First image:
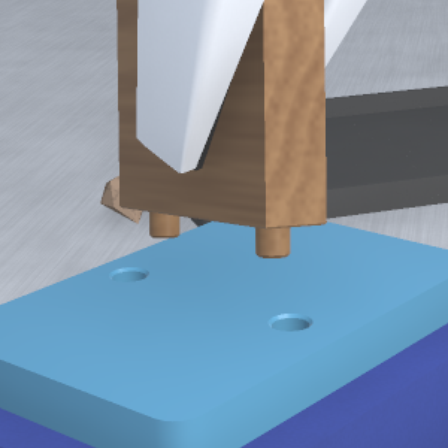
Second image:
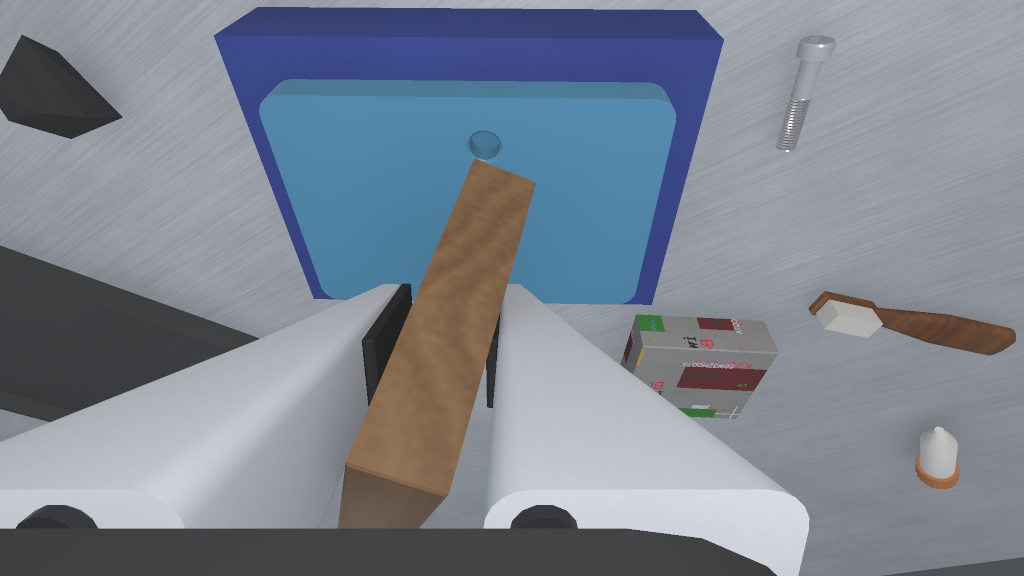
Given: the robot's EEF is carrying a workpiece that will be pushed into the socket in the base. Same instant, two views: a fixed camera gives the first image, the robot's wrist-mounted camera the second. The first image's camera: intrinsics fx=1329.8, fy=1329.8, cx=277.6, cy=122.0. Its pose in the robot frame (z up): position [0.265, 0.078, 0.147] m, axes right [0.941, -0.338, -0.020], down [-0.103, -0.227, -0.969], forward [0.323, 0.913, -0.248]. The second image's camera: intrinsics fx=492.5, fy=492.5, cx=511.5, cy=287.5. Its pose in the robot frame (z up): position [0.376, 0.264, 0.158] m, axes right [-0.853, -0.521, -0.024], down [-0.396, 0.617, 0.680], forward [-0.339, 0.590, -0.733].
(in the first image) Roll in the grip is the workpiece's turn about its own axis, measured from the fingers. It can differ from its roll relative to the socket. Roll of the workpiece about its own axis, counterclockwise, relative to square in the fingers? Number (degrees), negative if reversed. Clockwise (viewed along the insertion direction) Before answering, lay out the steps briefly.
Across its leading end, its midline runs from (201, 247) to (228, 245)
Square in the fingers, that would run from (204, 247) to (225, 244)
So it's rolled about 18° clockwise
Answer: -18
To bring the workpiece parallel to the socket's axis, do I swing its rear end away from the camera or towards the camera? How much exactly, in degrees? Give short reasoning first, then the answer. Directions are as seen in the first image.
If it were straight, the workpiece would be seen about 70° from end-on
It's seen about 84° from end-on
Its rear end leans 84 - 70 = 14° away from the camera, so its leading end points towards the camera
Answer: towards, 14 degrees
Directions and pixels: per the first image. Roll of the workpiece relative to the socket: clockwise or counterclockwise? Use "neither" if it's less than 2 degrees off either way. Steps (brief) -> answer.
Across its leading end, its midline runs from (201, 247) to (228, 245)
Matched to the socket, that would run from (204, 247) to (225, 244)
So it's rolled about 19° clockwise
Answer: clockwise
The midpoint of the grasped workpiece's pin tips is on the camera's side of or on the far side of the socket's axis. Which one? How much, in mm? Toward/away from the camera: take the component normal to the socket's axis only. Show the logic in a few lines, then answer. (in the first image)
The first image: leading end at (215, 246), socket at (205, 297)
The second image: leading end at (477, 241), socket at (487, 221)
Let g be the gap along the axis, d the offset away from the first image's camera, and s the offset to the right in the first image
s ≈ 2.4 mm
In the first image it looks 10.9 mm out along the axis: 0.93 g + 0.37 d = 10.9
In the second image it looks -2.2 mm across the axis (right is positive): -0.65 d - 0.76 s = -2.2
Solving: g = 11.5 mm, d = 0.6 mm
Answer: far side, 0.6 mm
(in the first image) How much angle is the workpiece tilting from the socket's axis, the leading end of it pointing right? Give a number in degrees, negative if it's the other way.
-1
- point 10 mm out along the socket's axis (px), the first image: (204, 254)
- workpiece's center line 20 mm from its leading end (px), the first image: (213, 154)
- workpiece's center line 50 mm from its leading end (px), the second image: (419, 405)
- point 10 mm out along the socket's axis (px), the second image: (485, 242)
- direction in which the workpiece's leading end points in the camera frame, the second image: [0.21, -0.76, 0.62]
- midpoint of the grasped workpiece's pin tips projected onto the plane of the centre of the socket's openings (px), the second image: (480, 217)
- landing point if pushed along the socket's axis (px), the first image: (216, 295)
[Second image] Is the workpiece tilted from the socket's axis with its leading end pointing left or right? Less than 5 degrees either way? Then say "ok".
right
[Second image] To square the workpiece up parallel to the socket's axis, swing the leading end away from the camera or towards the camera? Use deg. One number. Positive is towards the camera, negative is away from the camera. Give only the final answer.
-9
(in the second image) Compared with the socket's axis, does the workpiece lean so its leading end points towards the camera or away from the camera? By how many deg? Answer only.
towards, 9 degrees
